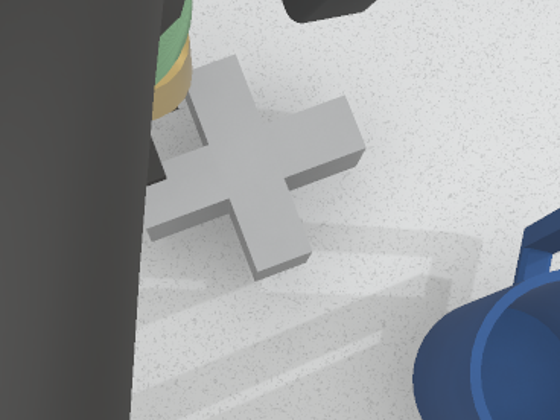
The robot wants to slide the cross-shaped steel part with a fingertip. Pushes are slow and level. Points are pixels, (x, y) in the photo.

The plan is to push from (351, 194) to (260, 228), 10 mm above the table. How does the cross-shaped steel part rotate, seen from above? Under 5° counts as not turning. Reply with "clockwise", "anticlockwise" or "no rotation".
clockwise
